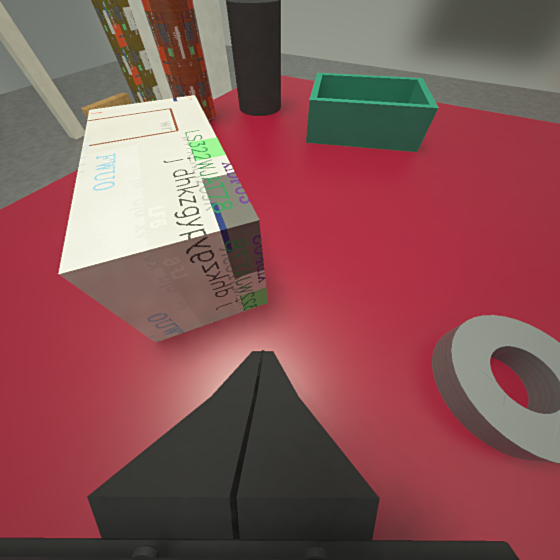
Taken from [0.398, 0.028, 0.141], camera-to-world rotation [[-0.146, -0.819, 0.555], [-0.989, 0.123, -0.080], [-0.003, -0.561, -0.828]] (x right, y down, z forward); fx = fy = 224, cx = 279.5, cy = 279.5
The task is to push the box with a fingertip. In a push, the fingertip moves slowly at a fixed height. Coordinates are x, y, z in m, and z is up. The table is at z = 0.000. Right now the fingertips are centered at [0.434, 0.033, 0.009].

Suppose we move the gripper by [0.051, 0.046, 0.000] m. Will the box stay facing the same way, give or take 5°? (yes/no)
no
